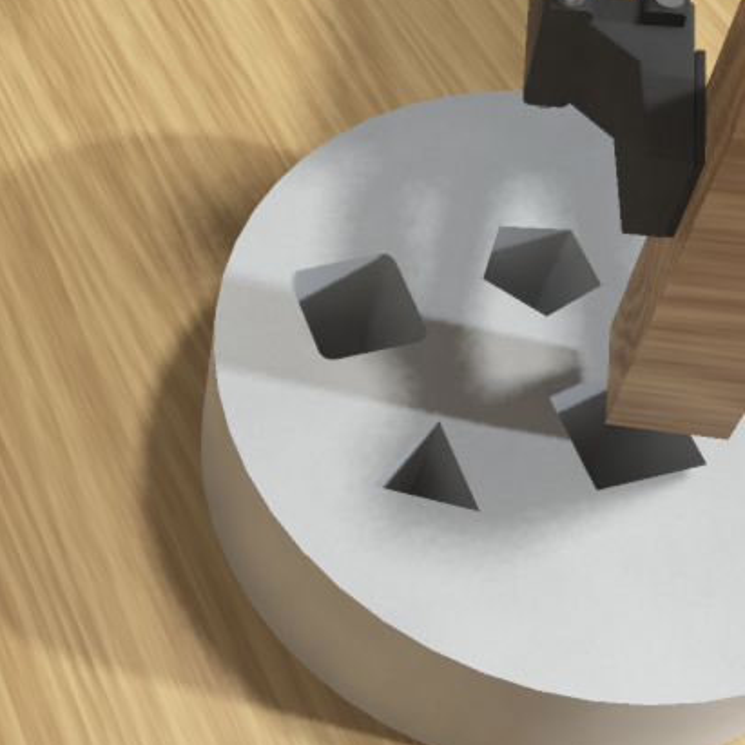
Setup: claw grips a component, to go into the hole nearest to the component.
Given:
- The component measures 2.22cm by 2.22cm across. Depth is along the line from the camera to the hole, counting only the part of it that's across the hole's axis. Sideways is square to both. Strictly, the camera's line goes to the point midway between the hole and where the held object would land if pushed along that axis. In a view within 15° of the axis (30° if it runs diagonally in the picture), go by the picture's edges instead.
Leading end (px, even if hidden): (666, 384)
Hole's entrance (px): (625, 427)
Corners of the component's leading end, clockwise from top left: (613, 333), (722, 347), (722, 437), (609, 422)
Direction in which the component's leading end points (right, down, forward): [0.11, 0.50, 0.86]
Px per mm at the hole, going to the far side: 4.1
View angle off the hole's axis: 36°
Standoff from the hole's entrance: 11.1 mm
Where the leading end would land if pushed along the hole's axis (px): (647, 413)
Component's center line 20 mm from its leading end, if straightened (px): (704, 325)
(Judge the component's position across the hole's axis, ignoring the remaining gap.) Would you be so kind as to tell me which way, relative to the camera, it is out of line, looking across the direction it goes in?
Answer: Away from the camera
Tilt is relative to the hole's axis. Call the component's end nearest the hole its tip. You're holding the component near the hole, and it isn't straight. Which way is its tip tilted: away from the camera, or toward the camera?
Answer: away
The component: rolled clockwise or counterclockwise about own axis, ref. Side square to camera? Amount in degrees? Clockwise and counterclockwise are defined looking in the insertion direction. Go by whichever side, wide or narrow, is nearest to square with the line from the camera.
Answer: 20° counterclockwise
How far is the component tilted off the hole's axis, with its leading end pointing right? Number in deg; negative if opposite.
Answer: 4
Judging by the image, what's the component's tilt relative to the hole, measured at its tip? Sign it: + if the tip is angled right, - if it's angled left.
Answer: 4°
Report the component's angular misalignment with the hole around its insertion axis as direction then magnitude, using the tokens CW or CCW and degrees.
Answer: CW 27
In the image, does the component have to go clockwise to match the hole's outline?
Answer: No.
